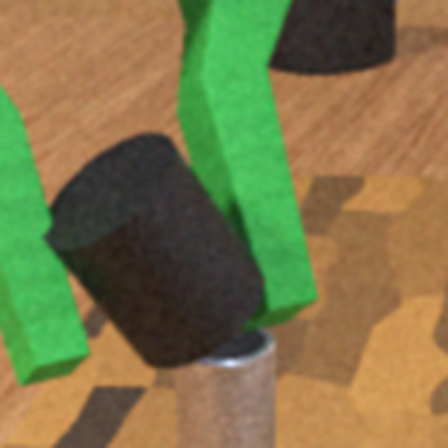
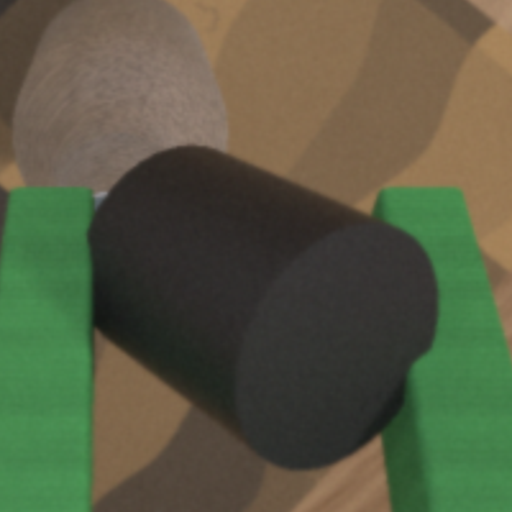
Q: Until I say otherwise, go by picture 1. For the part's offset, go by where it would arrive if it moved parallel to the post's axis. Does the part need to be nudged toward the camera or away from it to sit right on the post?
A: Away from it
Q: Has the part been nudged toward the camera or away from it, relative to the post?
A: Toward it
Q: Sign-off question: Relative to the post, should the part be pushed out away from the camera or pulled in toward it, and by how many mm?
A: Out away from the camera, 4.3 mm
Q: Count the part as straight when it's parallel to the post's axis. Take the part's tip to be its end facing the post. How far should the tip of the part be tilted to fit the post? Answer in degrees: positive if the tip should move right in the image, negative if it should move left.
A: -29°
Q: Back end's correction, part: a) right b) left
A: a
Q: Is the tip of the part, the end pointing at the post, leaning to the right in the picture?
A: Yes
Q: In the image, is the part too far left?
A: Yes
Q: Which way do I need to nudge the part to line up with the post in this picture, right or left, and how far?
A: Right, 2.5 mm
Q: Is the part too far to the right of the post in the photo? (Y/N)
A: N
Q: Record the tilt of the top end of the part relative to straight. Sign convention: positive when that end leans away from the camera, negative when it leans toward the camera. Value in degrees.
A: -13°
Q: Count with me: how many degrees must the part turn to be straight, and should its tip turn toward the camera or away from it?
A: 13 degrees, toward the camera.
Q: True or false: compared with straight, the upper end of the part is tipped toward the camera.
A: True
